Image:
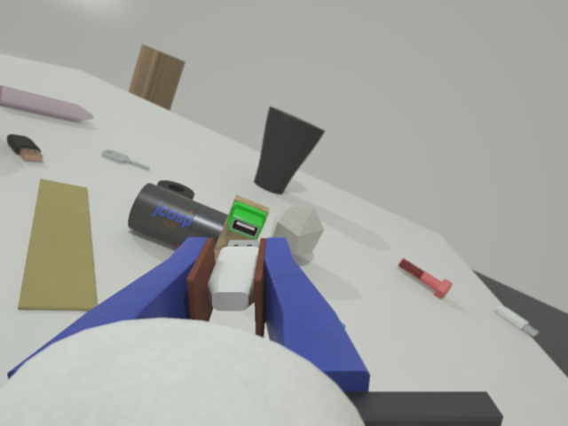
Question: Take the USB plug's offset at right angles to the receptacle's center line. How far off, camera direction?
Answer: 7.0 mm too close to the camera.

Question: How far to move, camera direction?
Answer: 7.0 mm away from the camera.

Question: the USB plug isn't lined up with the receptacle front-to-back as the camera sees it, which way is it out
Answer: forward, toward the camera

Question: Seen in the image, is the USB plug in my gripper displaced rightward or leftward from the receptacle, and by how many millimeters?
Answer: Rightward, 1.4 mm

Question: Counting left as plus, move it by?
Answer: 1.4 mm

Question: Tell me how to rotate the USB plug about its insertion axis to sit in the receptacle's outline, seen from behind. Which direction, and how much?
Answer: Clockwise, 23 degrees
